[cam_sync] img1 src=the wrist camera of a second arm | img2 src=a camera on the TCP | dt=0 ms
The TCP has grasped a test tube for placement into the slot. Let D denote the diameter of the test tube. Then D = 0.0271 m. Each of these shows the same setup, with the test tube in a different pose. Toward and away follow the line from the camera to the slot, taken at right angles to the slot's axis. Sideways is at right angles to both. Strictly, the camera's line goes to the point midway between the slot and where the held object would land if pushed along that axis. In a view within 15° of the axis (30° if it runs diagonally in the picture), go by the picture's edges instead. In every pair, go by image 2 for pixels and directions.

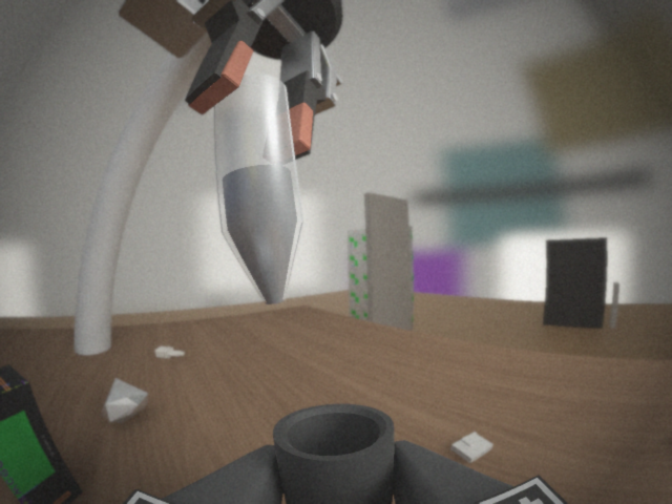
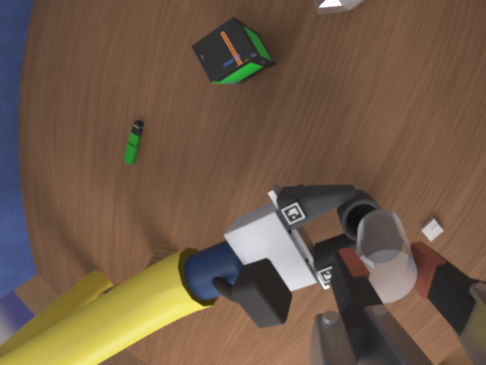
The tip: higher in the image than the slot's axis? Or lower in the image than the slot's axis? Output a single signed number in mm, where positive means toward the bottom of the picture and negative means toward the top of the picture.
-18.6
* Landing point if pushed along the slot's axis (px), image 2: x=364, y=199

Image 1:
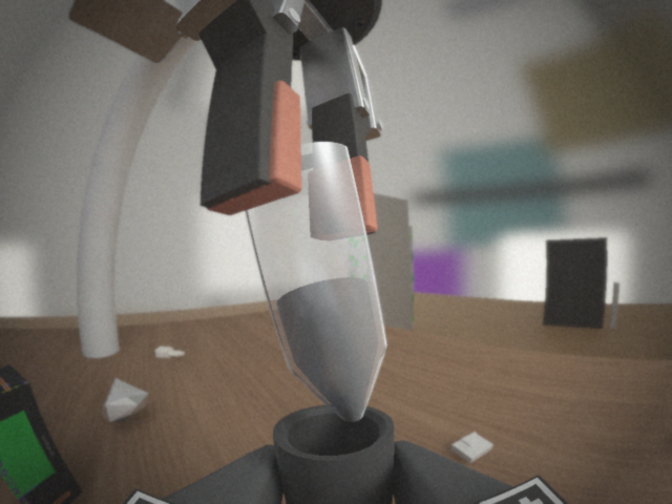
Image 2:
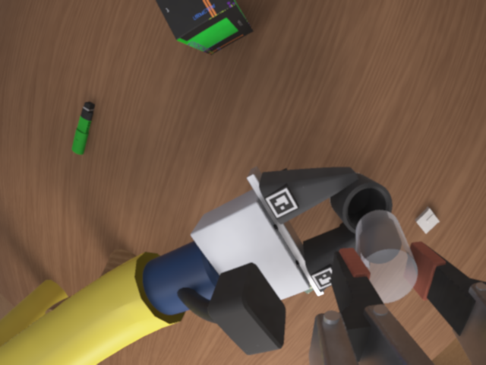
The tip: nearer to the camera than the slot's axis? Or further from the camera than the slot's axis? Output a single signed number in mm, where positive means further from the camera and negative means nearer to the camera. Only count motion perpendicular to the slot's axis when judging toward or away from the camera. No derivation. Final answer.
6.2
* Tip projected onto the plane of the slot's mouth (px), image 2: x=373, y=216
